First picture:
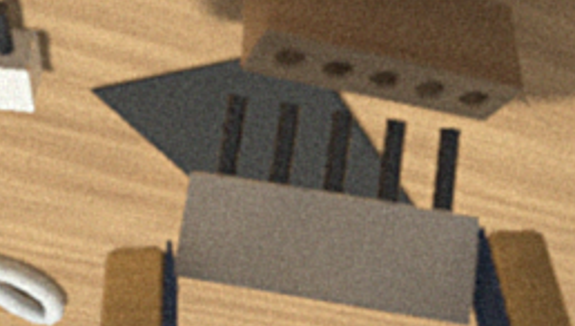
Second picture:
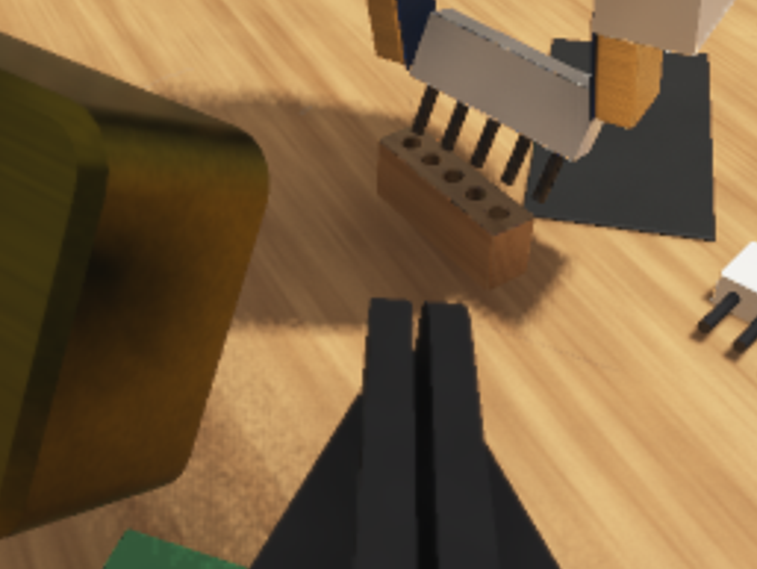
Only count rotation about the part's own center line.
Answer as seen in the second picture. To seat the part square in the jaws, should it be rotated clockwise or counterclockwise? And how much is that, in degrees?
Clockwise, 3.0 degrees
